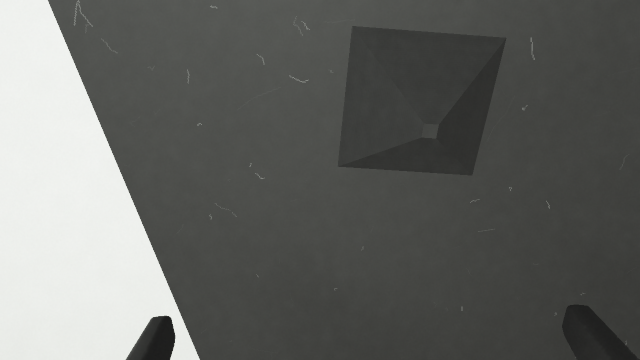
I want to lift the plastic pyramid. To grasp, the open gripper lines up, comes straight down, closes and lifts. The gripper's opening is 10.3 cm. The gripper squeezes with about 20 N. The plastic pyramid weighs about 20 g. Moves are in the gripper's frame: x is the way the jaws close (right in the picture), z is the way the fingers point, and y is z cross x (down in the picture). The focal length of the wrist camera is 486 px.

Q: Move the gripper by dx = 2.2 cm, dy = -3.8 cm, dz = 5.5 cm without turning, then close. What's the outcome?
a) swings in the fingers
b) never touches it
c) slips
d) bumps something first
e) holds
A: c
